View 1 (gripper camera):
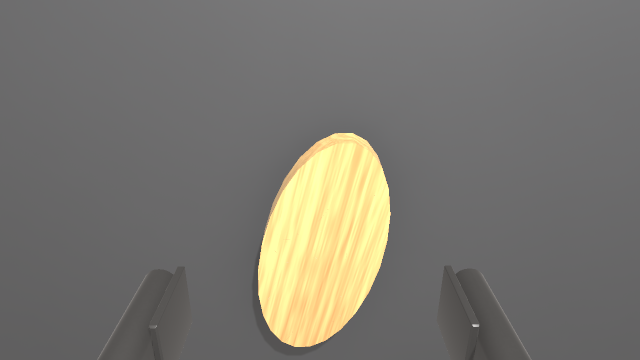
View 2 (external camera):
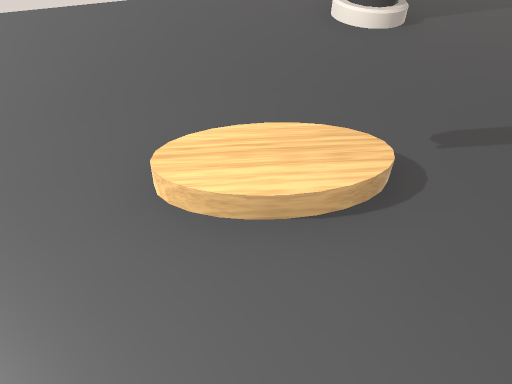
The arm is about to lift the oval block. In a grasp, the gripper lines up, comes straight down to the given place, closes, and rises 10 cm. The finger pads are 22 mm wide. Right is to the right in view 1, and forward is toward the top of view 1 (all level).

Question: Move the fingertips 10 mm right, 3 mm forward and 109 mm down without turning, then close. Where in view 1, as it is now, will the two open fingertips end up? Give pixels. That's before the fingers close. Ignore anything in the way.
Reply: [259, 161] and [407, 161]

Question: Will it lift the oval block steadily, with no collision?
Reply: No.
